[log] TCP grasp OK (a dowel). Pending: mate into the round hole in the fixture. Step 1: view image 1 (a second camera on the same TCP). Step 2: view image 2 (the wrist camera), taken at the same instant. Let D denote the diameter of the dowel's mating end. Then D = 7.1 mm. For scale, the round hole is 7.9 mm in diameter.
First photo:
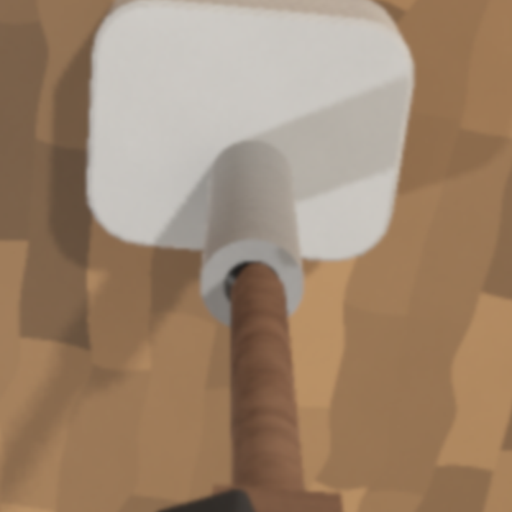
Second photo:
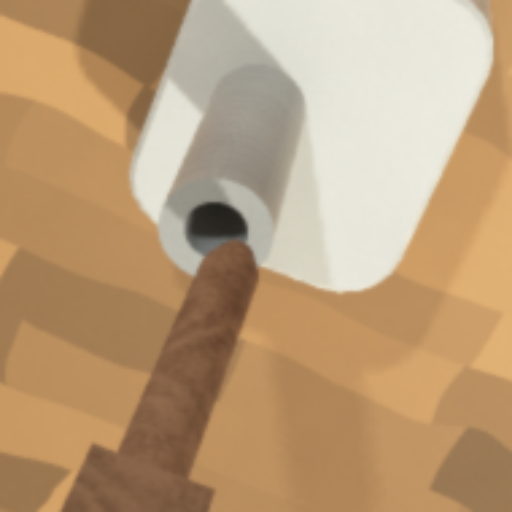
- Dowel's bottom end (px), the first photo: x=257, y=277
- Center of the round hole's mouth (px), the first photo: x=252, y=286
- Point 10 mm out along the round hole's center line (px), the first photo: x=252, y=323
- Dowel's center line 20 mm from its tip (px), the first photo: x=261, y=364
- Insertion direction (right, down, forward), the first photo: [-0.01, -0.38, 0.93]
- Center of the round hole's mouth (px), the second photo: x=216, y=230
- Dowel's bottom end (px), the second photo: x=235, y=256
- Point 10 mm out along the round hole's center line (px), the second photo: x=202, y=270
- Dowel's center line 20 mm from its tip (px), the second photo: x=200, y=346
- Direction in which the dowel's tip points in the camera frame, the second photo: [0.04, -0.39, 0.92]
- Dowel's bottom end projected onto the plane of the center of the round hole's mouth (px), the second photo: x=240, y=242
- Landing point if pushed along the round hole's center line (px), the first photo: x=257, y=265

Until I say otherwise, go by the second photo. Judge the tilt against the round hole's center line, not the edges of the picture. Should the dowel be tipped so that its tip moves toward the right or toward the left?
Its tip should move toward the left.

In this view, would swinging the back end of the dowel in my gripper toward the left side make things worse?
Yes
